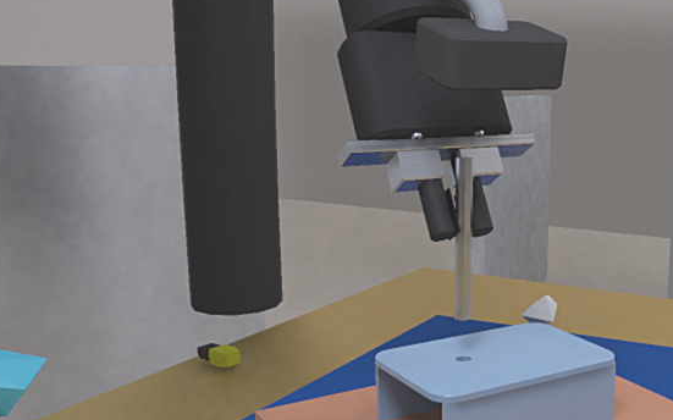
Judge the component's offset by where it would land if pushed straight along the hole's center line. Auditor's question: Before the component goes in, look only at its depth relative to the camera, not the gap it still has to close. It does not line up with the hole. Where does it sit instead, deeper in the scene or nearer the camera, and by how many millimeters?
Deeper in the scene, 3.6 mm
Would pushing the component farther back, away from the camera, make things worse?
Yes
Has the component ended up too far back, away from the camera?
Yes
